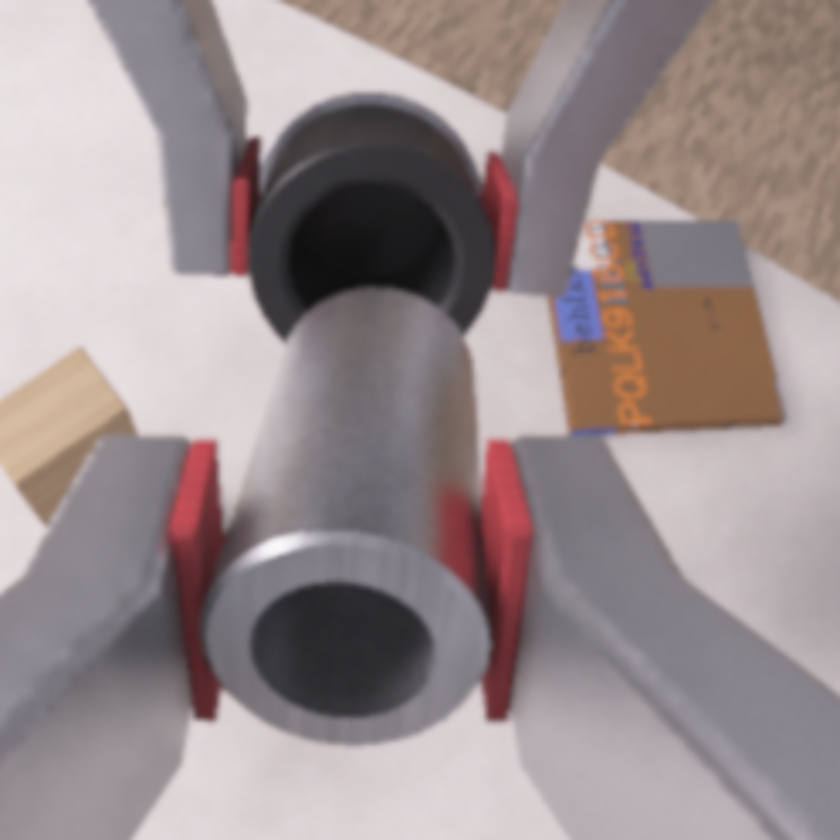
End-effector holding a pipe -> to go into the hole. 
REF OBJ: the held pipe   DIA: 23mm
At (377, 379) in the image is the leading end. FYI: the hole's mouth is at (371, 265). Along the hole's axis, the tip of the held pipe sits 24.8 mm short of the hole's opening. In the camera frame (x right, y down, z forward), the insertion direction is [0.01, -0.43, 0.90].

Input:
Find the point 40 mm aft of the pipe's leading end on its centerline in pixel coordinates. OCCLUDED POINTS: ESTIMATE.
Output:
(350, 595)
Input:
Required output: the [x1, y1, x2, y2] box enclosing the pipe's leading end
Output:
[281, 288, 475, 462]
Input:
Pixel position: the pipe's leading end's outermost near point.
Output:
(373, 288)
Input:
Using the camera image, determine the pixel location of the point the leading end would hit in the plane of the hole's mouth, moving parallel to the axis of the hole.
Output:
(373, 298)
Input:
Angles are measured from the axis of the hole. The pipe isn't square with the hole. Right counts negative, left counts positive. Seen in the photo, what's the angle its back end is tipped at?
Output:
5°
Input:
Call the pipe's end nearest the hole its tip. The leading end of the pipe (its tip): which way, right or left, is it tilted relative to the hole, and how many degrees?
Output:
Right, 5°
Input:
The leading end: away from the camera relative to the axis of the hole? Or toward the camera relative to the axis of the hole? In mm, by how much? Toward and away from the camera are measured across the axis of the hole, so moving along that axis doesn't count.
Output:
Away, 4.9 mm
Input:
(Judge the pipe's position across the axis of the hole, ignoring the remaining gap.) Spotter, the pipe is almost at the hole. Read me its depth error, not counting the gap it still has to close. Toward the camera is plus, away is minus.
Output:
-4.9 mm
